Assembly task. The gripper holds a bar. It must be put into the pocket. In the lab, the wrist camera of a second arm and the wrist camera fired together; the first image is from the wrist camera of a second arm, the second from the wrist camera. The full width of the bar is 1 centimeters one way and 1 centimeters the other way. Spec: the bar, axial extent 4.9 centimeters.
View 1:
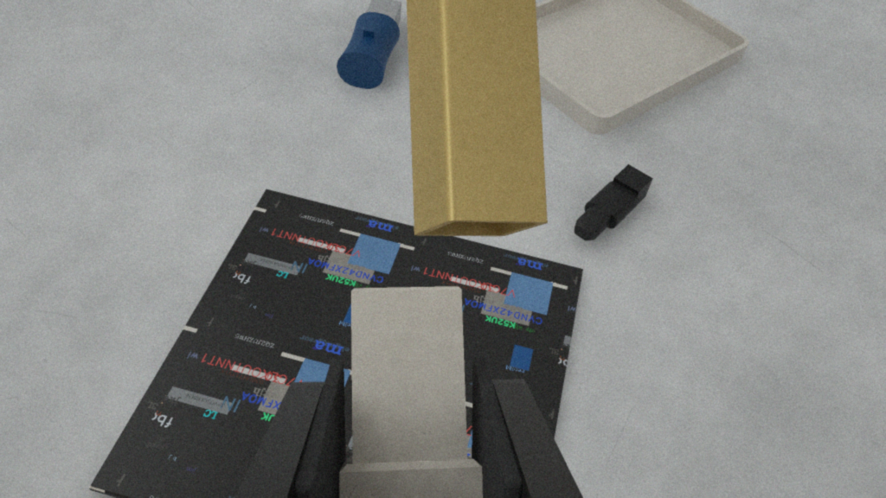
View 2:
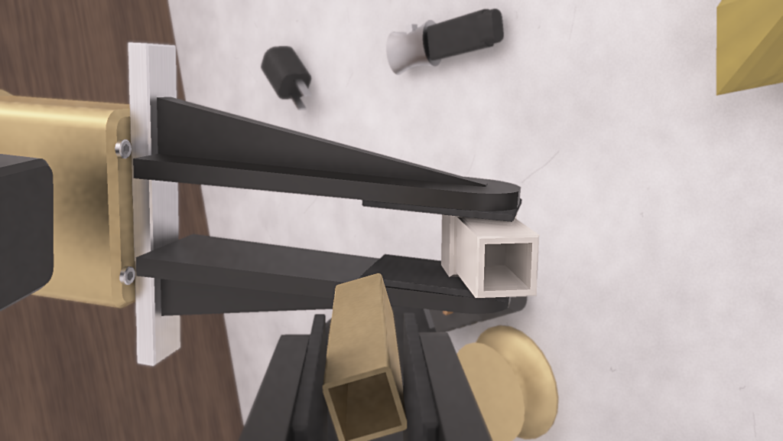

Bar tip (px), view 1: (478, 229)
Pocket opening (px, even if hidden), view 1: (404, 294)
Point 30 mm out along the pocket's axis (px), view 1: (399, 81)
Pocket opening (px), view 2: (507, 267)
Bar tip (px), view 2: (364, 301)
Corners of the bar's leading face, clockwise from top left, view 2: (334, 285), (380, 272), (394, 316), (348, 329)
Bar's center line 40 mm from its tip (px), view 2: (365, 380)
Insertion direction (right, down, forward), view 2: [-0.12, -0.20, 0.97]
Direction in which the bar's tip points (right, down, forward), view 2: [-0.05, -0.19, 0.98]
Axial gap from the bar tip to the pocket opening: 2 mm
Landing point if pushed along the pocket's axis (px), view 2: (363, 298)
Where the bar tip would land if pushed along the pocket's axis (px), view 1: (479, 248)
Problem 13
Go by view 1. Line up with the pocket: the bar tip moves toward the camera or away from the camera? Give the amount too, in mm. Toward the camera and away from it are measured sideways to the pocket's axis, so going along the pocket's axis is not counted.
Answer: Away, 31 mm
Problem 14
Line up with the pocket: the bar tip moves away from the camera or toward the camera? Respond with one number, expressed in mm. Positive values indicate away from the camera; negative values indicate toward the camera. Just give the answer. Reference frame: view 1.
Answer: 31
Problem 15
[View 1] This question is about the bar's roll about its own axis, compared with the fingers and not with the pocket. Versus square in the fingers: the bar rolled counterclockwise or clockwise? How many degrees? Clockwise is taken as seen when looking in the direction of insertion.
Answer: Counterclockwise, 16°
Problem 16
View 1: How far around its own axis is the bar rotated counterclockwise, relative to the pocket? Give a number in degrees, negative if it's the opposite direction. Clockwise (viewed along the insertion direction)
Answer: 16
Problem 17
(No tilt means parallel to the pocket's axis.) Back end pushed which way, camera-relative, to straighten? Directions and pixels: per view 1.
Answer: Away from the camera.
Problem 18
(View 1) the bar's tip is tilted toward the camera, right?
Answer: no
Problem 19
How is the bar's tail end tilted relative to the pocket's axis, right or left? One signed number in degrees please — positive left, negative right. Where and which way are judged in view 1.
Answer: 0
